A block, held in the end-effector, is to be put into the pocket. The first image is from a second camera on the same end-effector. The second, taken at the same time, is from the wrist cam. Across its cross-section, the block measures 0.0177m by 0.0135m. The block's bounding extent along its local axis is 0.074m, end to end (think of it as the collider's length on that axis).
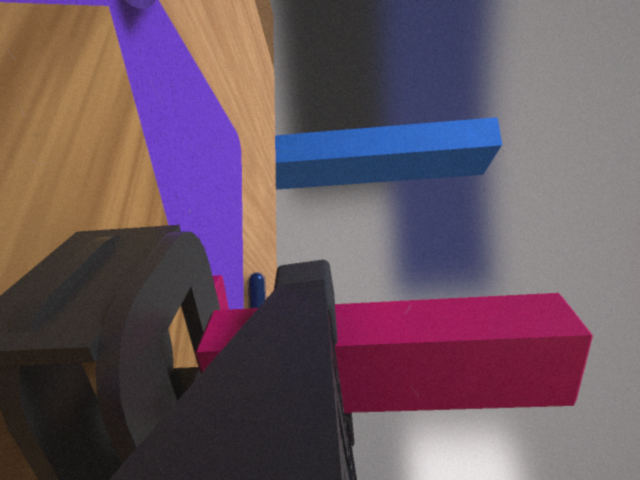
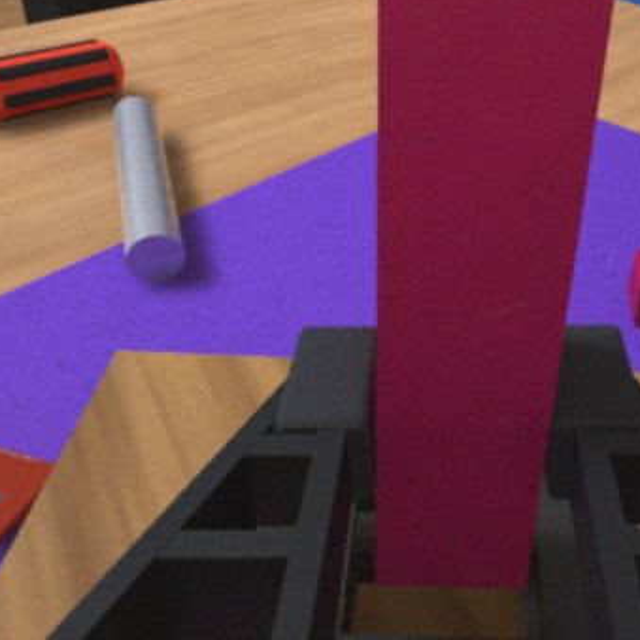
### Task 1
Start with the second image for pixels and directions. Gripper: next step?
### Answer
It's lined up and straight, so guide it straight in.
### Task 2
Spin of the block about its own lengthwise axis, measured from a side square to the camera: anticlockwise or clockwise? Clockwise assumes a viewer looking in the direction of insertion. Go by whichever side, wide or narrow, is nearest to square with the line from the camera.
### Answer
anticlockwise
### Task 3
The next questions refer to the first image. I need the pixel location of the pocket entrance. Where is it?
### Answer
(190, 359)
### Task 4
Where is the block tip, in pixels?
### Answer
(210, 362)
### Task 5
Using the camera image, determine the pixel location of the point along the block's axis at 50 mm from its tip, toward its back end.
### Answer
(448, 352)
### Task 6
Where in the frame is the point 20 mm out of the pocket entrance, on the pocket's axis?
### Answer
(281, 355)
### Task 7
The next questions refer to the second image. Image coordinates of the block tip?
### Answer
(450, 542)
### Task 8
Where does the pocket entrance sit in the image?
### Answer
(444, 561)
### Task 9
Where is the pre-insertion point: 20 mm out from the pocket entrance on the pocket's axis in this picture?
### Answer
(452, 450)
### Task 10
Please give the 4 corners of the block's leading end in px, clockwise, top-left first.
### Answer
(390, 501), (511, 506), (517, 587), (383, 583)
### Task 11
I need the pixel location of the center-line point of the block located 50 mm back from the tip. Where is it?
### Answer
(476, 197)
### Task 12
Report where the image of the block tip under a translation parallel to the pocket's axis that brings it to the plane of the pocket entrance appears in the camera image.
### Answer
(448, 566)
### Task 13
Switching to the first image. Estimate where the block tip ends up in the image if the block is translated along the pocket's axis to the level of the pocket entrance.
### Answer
(189, 363)
